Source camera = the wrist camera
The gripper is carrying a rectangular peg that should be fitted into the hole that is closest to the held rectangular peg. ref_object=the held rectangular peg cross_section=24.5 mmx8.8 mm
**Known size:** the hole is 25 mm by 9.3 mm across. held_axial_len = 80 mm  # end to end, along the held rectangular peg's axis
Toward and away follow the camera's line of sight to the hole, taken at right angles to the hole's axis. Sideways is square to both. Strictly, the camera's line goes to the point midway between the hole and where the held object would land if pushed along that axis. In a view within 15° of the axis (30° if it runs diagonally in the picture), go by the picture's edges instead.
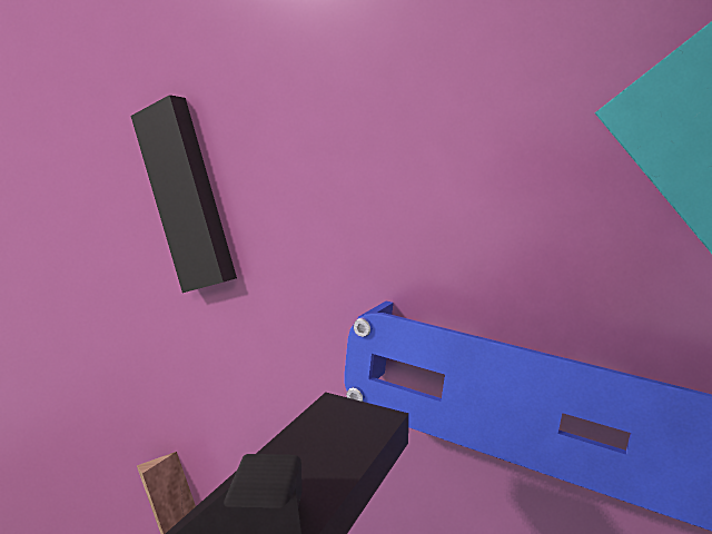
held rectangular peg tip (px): (365, 417)
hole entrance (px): (405, 377)
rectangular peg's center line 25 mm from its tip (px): (316, 471)
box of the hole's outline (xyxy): [368, 353, 445, 401]
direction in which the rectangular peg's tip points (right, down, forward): [0.44, -0.23, 0.87]
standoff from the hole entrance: 29.5 mm
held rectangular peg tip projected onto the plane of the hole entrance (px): (405, 377)
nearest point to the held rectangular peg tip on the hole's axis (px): (365, 416)
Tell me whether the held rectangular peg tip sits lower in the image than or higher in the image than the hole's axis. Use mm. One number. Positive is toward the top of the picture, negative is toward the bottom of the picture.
0.0
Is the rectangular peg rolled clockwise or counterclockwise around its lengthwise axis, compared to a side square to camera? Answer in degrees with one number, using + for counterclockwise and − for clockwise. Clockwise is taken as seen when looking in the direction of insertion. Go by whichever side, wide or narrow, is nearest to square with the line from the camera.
35
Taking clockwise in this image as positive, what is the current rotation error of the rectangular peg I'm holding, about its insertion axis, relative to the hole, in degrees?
-4°
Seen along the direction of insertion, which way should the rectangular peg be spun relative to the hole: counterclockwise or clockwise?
It should be spun clockwise.
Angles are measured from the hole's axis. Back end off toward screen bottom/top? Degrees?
Toward screen bottom, 2°
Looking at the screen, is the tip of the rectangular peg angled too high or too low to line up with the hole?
Too high
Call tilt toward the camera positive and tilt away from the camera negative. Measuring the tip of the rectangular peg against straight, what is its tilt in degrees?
+3°
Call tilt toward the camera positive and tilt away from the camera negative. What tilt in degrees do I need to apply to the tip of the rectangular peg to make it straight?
-3°
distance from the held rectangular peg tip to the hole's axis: 0.1 mm
